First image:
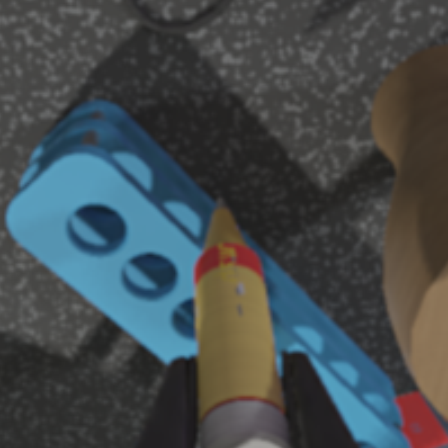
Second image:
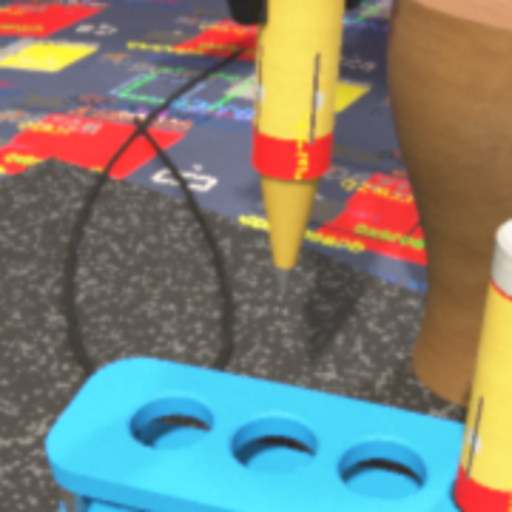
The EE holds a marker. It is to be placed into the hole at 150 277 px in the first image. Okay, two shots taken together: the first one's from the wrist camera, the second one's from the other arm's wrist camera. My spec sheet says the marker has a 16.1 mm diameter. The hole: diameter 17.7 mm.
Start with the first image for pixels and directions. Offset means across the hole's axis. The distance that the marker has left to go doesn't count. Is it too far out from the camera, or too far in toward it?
Too far in toward the camera, 34.7 mm.
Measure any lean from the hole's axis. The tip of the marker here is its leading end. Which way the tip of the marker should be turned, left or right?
It should be turned to the right.
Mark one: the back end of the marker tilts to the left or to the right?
right
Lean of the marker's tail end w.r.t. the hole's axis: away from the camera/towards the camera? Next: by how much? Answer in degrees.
1° away
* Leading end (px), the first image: (220, 200)
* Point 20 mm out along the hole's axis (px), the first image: (146, 316)
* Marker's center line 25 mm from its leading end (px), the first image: (225, 251)
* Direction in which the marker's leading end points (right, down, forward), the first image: [-0.05, -0.62, 0.79]
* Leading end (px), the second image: (283, 293)
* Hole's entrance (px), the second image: (274, 441)
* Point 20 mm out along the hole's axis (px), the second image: (273, 362)
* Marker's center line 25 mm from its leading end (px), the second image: (289, 196)
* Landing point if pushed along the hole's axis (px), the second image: (283, 330)
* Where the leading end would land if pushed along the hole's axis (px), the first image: (219, 182)
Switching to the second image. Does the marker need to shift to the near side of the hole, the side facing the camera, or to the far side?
near
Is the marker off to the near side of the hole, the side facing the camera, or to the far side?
far
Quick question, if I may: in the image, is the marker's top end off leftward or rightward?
It is off 3° rightward.
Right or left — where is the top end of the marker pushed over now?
It is pushed over to the right.
